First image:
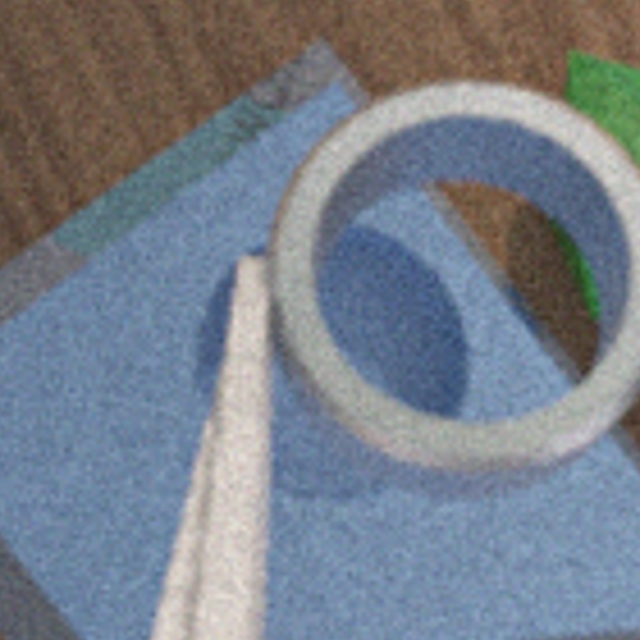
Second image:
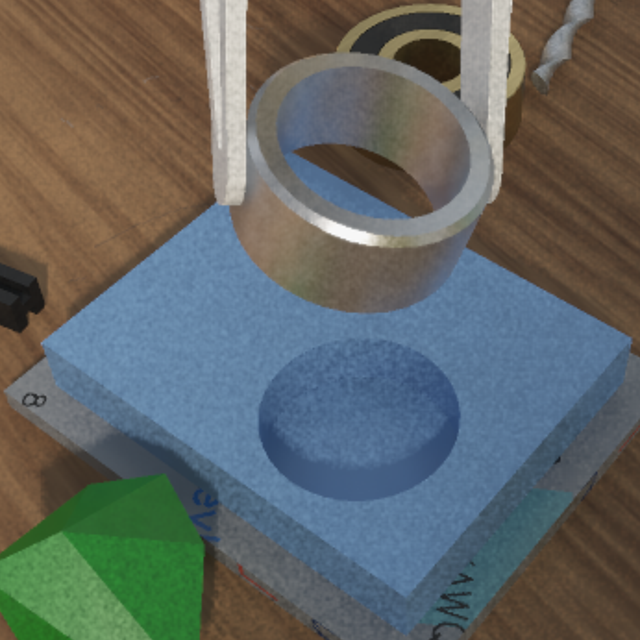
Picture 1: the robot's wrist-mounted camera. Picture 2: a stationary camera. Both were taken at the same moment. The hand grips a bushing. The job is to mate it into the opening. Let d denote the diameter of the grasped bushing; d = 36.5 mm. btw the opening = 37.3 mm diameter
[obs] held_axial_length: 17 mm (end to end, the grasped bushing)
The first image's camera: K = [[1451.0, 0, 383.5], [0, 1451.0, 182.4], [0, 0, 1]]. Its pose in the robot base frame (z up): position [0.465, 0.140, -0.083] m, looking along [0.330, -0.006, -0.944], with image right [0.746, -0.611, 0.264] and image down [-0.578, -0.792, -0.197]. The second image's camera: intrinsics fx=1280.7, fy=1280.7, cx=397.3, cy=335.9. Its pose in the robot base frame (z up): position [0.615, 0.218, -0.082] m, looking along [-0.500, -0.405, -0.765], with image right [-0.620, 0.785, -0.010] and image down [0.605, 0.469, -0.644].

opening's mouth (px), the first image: [336, 360]
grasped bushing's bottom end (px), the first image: [458, 314]
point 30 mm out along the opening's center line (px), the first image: [397, 338]
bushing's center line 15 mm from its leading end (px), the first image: [470, 269]
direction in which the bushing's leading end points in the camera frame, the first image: [-0.02, 0.35, 0.94]
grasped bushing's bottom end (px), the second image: [348, 214]
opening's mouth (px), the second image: [359, 415]
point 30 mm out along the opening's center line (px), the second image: [353, 307]
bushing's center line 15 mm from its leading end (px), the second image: [371, 149]
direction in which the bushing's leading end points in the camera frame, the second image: [-0.26, 0.54, 0.80]
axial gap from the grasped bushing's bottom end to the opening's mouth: 51.9 mm
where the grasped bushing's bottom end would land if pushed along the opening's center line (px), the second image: [359, 416]
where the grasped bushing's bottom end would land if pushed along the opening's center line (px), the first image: [336, 357]

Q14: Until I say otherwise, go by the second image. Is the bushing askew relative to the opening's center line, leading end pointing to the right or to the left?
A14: left

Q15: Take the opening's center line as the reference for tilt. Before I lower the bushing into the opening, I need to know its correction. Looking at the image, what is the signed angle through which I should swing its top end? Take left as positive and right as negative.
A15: 15°

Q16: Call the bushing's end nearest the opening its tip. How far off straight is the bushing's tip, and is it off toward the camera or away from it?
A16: 7°, away from the camera

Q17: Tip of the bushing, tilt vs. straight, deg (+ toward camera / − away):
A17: -7°

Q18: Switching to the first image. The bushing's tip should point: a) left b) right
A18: a

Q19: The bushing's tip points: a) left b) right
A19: b
